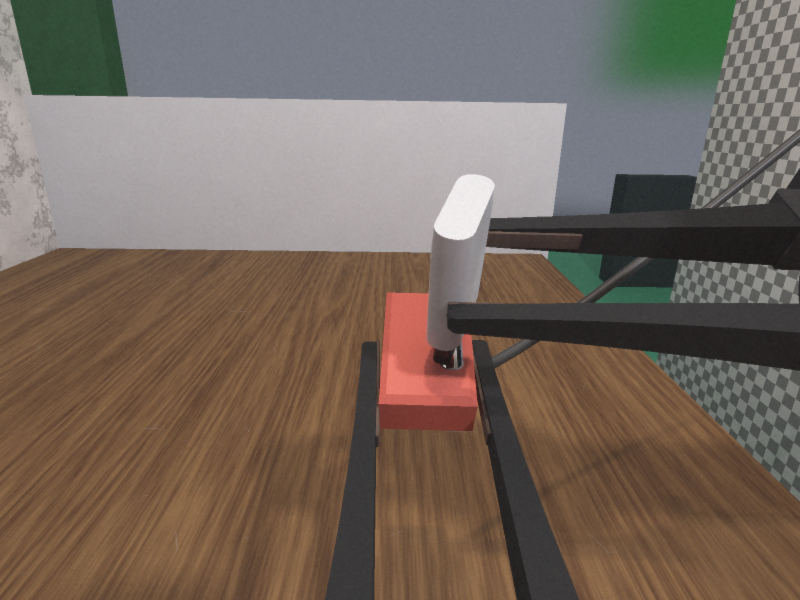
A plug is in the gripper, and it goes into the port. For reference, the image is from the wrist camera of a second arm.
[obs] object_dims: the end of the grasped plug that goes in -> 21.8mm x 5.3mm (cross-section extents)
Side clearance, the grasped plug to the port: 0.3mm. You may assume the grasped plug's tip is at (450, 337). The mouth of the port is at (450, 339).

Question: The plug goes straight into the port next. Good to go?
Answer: No. Turn the plug 19 degrees counterclockwise, as seen from its back end. Then guide it straight in.

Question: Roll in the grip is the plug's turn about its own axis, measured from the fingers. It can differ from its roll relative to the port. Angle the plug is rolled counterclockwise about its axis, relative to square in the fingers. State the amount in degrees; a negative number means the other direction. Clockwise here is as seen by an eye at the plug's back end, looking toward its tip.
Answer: -18

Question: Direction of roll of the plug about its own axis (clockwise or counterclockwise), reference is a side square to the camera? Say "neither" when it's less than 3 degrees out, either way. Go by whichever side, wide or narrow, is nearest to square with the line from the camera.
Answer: clockwise

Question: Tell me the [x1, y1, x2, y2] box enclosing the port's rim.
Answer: [440, 312, 461, 368]

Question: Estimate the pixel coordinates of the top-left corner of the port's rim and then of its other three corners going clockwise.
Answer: (440, 312), (458, 312), (461, 368), (442, 367)

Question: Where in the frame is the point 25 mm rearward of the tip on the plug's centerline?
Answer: (457, 280)

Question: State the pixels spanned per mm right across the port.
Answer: 3.2

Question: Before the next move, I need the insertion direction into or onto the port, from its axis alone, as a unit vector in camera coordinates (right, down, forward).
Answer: [0.00, 0.69, 0.72]

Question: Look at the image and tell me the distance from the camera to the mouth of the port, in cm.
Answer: 15.5 cm

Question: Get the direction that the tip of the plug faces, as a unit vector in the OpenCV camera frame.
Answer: [0.00, 0.69, 0.73]

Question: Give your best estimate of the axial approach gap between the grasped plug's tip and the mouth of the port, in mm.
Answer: 1

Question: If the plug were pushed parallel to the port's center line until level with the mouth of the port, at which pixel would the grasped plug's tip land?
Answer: (450, 339)

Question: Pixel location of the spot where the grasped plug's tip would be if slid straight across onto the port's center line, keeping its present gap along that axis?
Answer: (450, 337)

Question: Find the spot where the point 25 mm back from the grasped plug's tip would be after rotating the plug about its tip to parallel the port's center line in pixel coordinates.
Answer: (457, 279)
